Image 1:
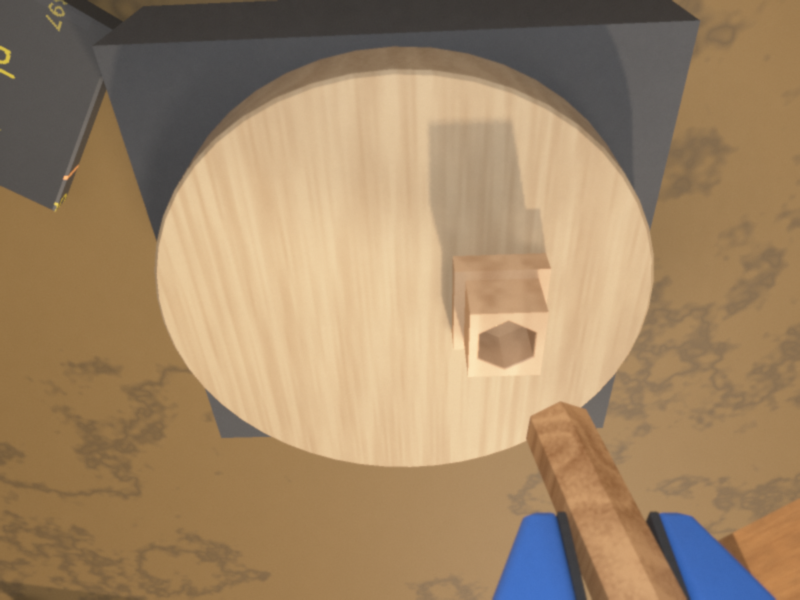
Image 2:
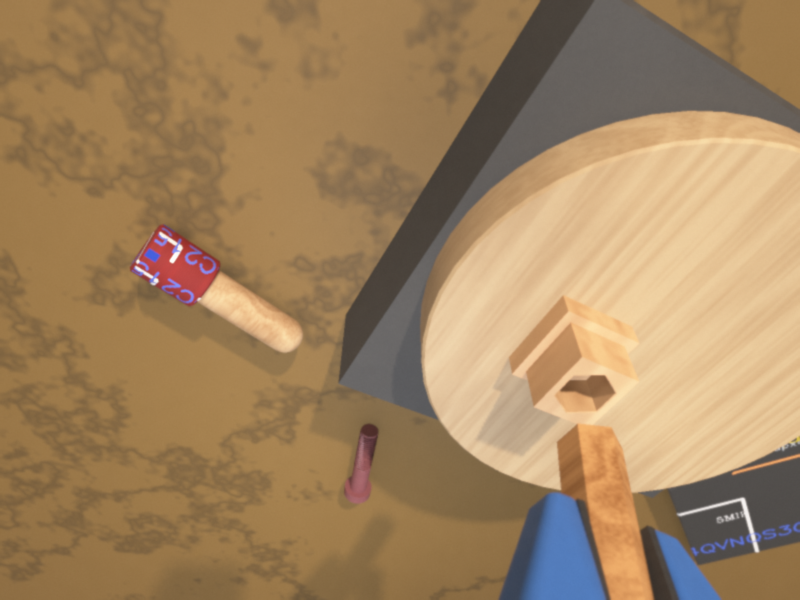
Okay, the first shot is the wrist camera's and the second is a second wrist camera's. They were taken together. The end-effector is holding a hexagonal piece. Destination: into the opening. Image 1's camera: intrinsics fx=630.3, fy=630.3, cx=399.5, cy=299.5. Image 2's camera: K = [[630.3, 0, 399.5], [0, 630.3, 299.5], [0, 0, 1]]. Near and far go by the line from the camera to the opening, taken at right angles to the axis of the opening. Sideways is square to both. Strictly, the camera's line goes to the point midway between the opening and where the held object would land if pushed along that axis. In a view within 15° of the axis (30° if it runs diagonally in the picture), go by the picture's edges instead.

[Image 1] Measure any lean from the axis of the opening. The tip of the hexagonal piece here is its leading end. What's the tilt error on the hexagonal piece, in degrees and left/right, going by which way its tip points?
9° left
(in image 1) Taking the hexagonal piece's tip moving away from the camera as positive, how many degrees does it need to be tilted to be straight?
3°
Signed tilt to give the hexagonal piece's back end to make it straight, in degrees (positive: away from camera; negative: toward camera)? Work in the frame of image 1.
-3°
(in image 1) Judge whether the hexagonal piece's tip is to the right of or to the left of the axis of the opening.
right
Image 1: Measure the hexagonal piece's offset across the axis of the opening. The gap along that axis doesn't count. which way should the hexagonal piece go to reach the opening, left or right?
left
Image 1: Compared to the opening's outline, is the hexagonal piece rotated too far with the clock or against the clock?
with
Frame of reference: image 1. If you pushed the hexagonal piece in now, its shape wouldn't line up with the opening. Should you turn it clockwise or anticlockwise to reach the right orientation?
Turn it anticlockwise.
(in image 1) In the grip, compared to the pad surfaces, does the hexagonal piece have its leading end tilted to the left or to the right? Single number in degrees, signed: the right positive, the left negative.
-9
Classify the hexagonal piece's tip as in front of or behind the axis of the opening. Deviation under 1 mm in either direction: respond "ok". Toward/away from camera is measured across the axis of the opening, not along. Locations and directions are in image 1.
behind
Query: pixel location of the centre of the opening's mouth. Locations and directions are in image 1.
(506, 345)
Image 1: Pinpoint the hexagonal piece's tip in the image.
(555, 423)
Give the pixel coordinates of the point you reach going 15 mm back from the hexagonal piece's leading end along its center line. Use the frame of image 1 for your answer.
(593, 504)
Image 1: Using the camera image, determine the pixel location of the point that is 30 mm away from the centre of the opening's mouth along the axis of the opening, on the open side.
(535, 492)
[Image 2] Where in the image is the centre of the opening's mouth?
(585, 394)
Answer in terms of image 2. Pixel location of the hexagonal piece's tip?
(589, 444)
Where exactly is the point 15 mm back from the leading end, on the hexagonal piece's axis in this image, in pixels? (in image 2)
(600, 520)
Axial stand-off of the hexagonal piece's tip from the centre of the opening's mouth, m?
0.0157 m
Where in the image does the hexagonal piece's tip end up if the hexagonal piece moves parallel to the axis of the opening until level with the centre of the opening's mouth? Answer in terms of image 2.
(569, 376)
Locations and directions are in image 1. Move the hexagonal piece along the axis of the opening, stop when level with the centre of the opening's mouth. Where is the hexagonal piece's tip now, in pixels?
(538, 355)
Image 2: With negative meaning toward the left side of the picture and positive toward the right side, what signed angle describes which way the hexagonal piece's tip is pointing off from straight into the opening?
+6°
